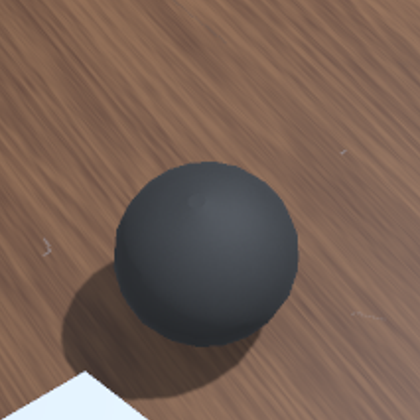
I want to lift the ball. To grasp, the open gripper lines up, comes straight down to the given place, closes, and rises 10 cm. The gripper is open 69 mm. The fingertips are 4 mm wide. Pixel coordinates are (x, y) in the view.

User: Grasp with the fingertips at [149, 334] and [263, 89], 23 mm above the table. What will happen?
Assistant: It's held firmly, and lifts cleanly.
